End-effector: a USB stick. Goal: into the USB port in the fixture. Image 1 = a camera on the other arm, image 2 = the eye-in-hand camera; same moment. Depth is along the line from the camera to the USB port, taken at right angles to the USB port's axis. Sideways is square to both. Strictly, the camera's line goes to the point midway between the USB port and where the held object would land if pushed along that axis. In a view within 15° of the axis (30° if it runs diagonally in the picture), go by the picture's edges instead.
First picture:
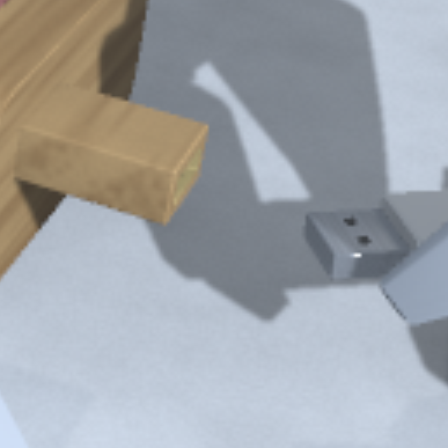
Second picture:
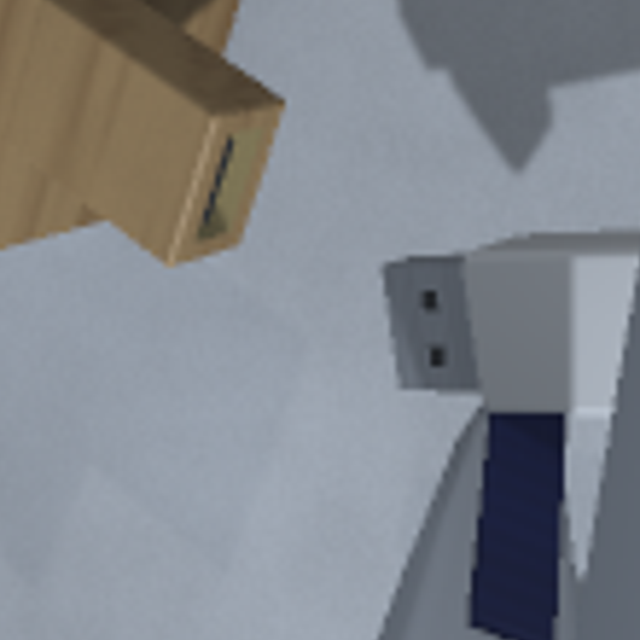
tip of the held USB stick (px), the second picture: (404, 322)
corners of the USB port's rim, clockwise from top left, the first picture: (202, 144), (197, 170), (173, 205), (178, 178)
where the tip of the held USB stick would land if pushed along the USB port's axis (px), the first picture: (178, 202)
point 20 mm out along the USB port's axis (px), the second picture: (377, 292)
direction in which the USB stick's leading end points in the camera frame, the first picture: [-0.99, 0.04, -0.12]
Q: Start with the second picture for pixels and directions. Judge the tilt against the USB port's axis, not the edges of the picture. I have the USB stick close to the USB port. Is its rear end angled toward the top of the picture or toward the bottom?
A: Top
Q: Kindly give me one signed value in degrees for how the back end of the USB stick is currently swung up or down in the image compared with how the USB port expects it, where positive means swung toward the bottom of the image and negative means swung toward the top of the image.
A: -26°
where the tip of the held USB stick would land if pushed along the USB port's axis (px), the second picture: (244, 205)
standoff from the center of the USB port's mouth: 21.9 mm
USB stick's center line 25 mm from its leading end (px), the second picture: (616, 320)
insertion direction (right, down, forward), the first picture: [-0.89, -0.28, 0.36]
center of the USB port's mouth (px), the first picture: (188, 174)
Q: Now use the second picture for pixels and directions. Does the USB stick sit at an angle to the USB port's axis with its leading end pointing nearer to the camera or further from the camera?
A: further
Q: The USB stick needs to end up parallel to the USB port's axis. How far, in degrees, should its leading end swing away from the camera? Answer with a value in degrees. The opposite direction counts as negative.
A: -23
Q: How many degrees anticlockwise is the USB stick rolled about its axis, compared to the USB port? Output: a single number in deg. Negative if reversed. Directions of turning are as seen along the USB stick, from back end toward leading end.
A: 0
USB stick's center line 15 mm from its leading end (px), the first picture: (414, 240)
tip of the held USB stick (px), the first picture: (318, 245)
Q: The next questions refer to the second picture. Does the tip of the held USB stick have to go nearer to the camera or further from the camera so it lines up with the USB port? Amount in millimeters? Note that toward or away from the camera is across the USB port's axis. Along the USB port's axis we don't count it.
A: nearer, 4.6 mm
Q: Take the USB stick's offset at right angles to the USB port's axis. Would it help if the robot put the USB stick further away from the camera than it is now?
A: No
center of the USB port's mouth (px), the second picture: (229, 184)
